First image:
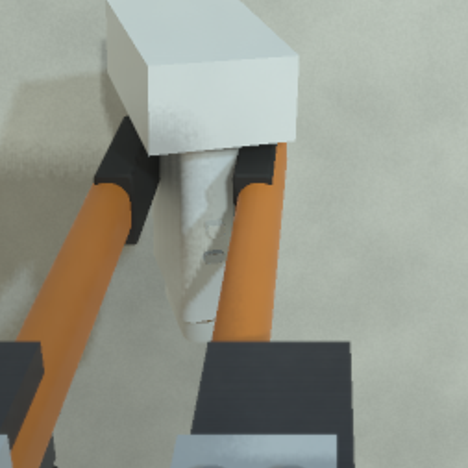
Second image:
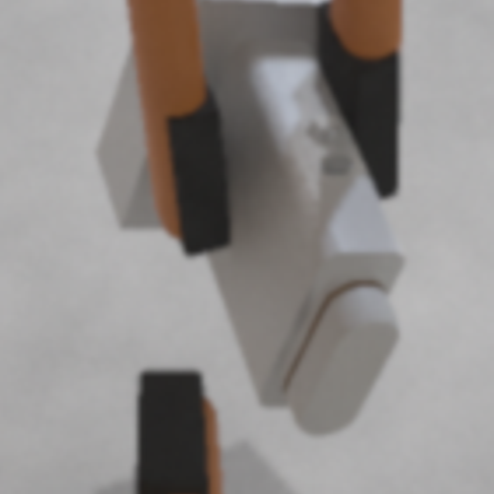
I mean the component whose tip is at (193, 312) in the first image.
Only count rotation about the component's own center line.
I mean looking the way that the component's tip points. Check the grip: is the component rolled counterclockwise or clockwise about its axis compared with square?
counterclockwise
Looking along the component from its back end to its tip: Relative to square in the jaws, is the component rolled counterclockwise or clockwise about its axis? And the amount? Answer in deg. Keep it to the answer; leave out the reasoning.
21° counterclockwise
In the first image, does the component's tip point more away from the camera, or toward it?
away
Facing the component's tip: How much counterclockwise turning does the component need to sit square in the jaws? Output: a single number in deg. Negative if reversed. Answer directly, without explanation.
+21
